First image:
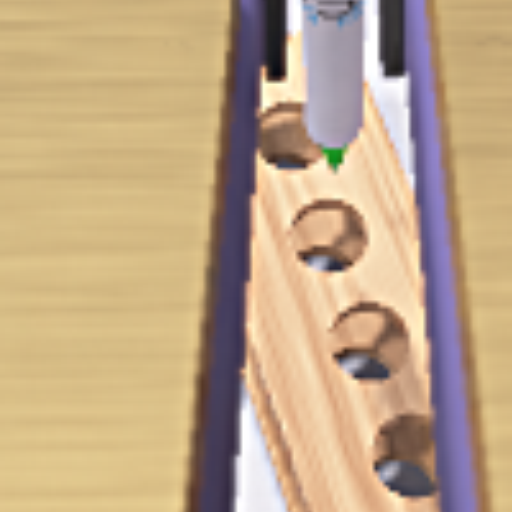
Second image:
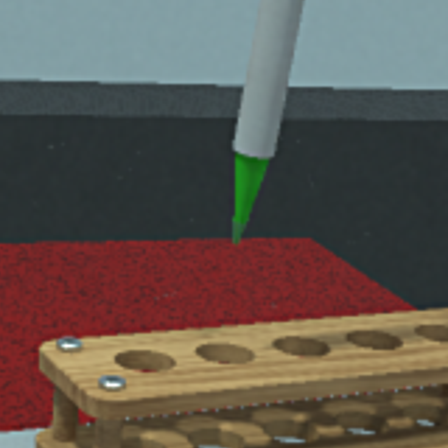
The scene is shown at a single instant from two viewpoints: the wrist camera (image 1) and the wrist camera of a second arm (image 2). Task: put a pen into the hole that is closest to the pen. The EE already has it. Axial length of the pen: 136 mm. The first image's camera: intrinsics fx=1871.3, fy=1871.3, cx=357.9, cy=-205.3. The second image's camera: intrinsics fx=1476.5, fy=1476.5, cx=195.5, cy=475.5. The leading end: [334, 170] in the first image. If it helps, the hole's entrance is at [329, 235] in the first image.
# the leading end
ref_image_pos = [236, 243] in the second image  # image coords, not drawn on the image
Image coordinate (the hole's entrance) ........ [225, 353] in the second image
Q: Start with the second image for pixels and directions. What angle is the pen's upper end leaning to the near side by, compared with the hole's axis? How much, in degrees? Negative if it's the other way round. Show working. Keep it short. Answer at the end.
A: If it were straight, the pen would be seen about 74° from end-on
It's seen about 71° from end-on
Its upper end leans 74 - 71 = 3° to the near side, so its leading end points to the far side
Answer: 3
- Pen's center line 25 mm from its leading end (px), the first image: [334, 101]
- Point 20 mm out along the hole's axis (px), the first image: [338, 179]
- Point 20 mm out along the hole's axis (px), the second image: [235, 255]
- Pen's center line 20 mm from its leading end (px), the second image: [255, 141]
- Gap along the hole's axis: 22.4 mm
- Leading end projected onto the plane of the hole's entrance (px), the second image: [224, 354]
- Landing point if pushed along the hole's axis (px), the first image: [324, 233]
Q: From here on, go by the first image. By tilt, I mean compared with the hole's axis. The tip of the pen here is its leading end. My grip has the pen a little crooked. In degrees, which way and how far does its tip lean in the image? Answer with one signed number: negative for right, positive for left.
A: -3°
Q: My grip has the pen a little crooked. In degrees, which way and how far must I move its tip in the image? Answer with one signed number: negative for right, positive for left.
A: 3°
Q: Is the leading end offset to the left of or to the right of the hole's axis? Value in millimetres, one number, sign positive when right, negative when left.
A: -0.7
